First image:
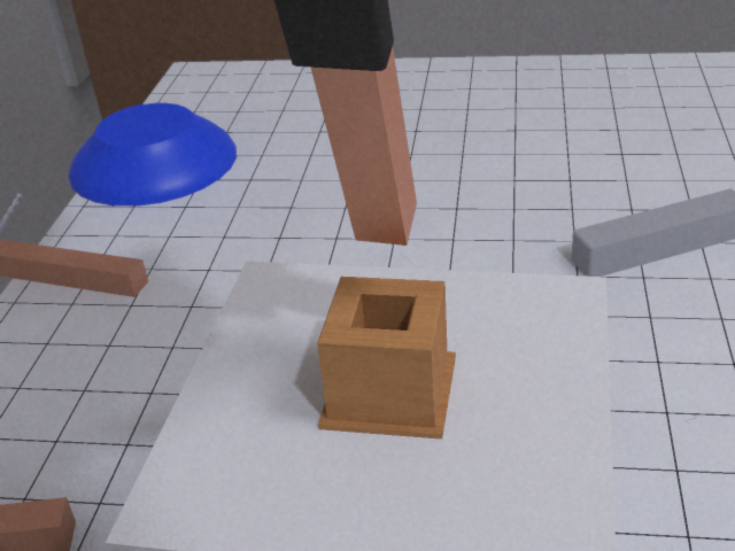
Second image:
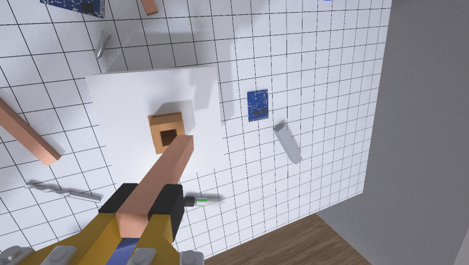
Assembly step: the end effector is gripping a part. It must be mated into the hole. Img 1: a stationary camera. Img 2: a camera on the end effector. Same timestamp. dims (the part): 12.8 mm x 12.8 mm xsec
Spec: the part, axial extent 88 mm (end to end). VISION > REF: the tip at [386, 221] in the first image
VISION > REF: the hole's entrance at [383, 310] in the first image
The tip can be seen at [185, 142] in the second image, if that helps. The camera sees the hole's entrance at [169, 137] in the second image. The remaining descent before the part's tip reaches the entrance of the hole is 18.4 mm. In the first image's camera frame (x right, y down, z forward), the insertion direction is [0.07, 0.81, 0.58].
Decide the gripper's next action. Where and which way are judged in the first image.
Tilt the part's tail end 4.5 deg right and 21.7 deg to the far side, pivoting on its tip. Turn it 4.3 deg counterclockwise, as seen from its tail end. Shift the part 0.0025 m left and 0.0112 m to the near side. Then slide it straight in.
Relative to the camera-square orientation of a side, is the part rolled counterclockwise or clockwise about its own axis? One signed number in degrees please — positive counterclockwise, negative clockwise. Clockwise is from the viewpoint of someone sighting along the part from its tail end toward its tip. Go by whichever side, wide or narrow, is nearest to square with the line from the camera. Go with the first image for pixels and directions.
-21.2
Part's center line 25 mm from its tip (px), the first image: [373, 156]
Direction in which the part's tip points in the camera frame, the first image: [0.14, 0.53, 0.83]
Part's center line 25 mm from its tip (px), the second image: [177, 156]
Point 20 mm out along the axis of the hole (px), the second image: [171, 145]
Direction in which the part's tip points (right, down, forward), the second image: [0.01, -0.34, 0.94]
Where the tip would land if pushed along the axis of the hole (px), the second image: [182, 135]
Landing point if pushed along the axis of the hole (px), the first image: [391, 282]
